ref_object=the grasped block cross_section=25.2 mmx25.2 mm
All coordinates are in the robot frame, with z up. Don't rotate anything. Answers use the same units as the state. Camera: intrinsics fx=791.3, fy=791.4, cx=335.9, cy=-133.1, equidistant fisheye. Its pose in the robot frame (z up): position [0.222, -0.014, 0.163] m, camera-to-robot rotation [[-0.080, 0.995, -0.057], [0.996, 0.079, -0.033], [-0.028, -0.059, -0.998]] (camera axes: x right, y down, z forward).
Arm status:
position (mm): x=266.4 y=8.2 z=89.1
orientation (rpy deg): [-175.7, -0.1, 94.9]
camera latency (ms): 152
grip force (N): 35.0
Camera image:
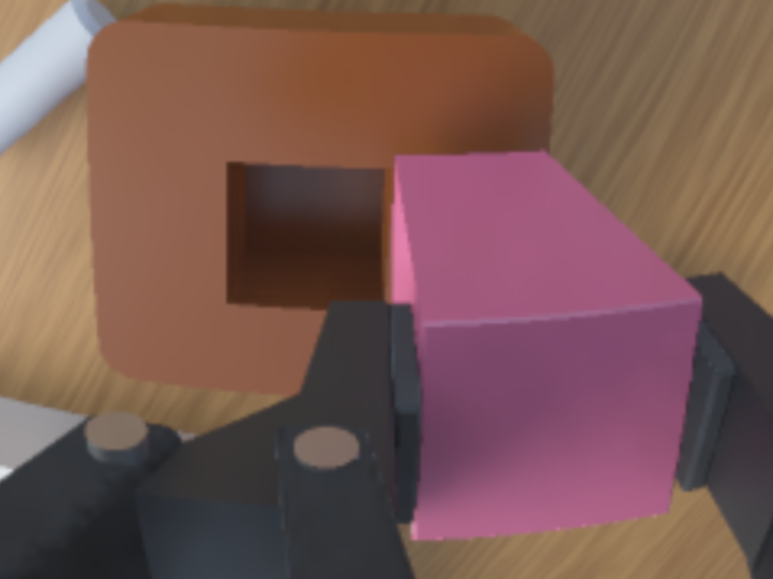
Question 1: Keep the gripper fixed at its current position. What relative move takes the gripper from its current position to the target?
x=0.0 y=0.0 z=0.0
